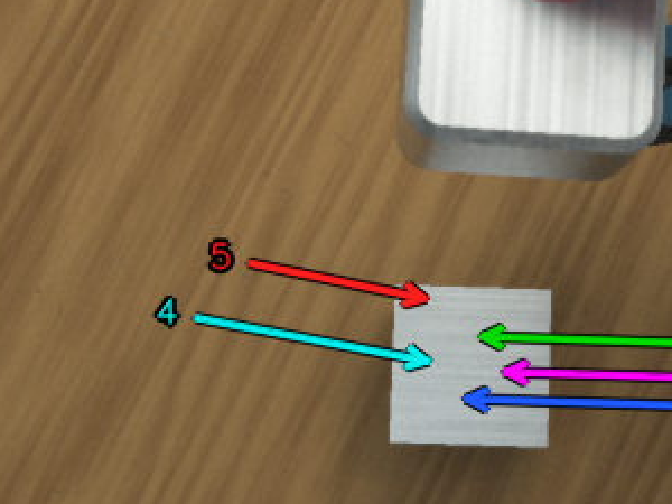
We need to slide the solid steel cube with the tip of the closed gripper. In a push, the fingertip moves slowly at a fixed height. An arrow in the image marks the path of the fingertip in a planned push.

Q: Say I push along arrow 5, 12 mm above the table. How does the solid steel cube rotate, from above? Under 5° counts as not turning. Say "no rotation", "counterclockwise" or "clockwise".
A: clockwise

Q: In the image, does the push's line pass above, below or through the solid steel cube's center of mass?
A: Above it

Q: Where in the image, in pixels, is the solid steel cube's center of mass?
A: (469, 370)

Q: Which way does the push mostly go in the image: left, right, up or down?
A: right

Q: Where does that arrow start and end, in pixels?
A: From (250, 263) to (424, 298)
